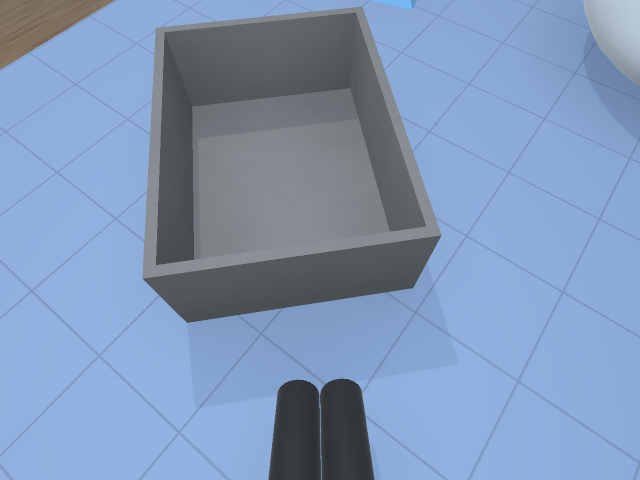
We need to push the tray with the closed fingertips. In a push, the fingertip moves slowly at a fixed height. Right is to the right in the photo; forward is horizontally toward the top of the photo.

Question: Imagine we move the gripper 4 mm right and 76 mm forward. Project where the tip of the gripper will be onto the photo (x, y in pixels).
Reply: (329, 210)

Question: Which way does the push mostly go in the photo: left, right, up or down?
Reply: up

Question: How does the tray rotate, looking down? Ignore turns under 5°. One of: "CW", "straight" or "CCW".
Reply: CCW
